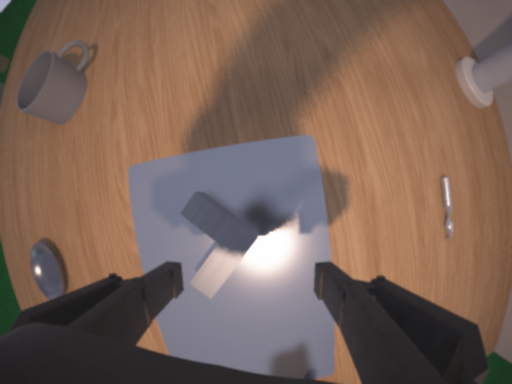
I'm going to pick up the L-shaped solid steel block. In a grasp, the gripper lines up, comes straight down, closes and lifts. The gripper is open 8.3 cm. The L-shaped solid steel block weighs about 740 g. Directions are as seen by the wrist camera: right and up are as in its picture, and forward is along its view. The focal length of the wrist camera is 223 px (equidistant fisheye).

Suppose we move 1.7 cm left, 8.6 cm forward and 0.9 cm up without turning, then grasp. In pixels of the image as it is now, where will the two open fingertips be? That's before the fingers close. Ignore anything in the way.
(192, 236) and (275, 237)

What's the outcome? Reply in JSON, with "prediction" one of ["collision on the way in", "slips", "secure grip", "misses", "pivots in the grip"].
{"prediction": "secure grip"}
